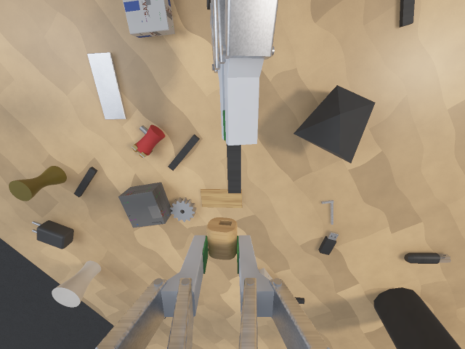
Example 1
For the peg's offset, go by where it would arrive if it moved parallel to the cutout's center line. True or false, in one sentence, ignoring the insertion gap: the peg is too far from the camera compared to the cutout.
True, it is too far from the camera.
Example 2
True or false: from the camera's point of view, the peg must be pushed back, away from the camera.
False
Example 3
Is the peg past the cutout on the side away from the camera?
Yes
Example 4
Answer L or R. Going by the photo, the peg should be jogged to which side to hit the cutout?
L
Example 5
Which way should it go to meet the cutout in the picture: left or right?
Left
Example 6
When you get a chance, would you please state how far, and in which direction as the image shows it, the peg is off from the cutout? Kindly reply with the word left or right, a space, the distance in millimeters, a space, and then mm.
right 8 mm
